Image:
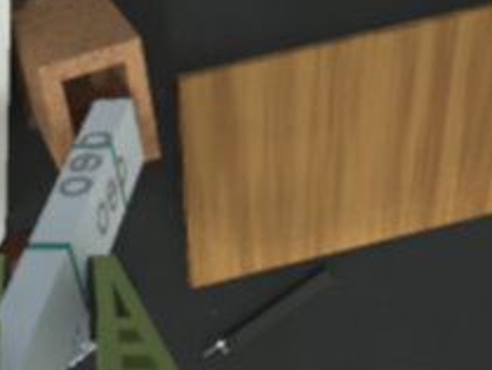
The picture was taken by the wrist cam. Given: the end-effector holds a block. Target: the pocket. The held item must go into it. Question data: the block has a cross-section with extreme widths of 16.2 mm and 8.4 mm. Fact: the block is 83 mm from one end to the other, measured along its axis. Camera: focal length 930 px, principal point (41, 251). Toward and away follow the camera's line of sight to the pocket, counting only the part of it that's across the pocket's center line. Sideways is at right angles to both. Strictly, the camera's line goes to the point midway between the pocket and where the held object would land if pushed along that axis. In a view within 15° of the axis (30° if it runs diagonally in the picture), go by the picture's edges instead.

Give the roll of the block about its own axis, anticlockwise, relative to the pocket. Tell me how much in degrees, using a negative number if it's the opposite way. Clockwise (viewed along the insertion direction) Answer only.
1

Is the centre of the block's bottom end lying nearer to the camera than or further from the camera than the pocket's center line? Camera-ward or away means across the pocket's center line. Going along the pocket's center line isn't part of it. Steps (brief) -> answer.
Tip at (120, 128), pocket at (102, 115)
Gap along the axis ≈ 3.3 mm
Pushed straight in, it lands at (116, 122)
Its miss has a component of 13.6 px further from the camera
Scale that way ≈ 3.73 px/mm
Offset = 13.6 / 3.73 = 3.6 mm
Answer: Further

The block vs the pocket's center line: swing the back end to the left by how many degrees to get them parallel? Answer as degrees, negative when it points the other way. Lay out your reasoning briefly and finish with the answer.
Tip at (120, 128)
50 mm back along its center line: (60, 272)
If it were straight, that would be at (194, 247)
The difference has a component of 128.4 px to the left
At about 5.28 px/mm, that's 128.4 / 5.28 = 24.3 mm
Its back end leans asin(24.3 / 50) = 29° that way, so its tip points to the right
Answer: -29

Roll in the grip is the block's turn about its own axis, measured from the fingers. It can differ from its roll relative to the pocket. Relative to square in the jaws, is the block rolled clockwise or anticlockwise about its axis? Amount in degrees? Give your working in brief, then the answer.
Across its tip, its midline runs from (105, 129) to (135, 128)
Square in the fingers, that would run from (105, 126) to (135, 131)
So it's rolled about 15° anticlockwise
Answer: Anticlockwise, 15 degrees

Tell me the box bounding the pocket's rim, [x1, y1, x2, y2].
[60, 61, 140, 166]

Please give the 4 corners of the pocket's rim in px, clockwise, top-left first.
(60, 80), (125, 61), (140, 147), (80, 166)

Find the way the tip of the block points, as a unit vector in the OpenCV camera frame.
[0.29, -0.65, 0.70]

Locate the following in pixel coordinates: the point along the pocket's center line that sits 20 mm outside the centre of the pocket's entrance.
(126, 155)

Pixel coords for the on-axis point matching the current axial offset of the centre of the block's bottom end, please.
(105, 121)
